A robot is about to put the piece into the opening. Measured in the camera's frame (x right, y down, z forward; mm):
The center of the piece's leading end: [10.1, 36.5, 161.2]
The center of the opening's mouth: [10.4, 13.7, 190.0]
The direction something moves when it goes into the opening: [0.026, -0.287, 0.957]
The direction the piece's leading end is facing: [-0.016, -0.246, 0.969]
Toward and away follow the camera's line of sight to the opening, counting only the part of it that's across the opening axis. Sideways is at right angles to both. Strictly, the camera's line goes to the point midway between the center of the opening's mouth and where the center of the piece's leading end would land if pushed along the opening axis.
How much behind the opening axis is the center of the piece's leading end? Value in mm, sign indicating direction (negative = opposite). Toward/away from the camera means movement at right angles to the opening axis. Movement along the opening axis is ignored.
+13.6
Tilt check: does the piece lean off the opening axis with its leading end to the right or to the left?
Left
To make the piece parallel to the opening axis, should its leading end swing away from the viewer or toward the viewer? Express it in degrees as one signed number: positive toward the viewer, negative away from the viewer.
+2.3
